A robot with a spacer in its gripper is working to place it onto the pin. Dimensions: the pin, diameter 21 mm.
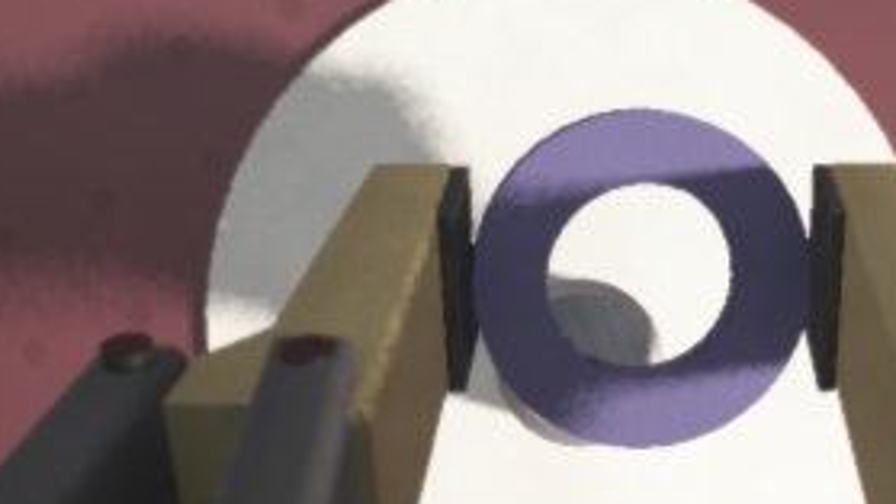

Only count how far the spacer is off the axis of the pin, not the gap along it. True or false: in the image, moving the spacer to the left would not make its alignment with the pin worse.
True
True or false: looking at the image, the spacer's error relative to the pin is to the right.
True
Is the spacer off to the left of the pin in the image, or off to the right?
It's off to the right.
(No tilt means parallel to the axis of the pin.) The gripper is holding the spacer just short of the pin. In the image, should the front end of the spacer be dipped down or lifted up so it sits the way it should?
down
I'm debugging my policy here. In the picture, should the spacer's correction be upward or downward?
Downward
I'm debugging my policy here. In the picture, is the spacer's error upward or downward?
Upward
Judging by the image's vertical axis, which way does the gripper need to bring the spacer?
Down
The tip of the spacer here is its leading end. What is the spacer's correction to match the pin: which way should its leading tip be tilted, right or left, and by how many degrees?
Right, 8 degrees
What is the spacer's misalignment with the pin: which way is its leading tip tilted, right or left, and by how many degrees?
Left, 8 degrees
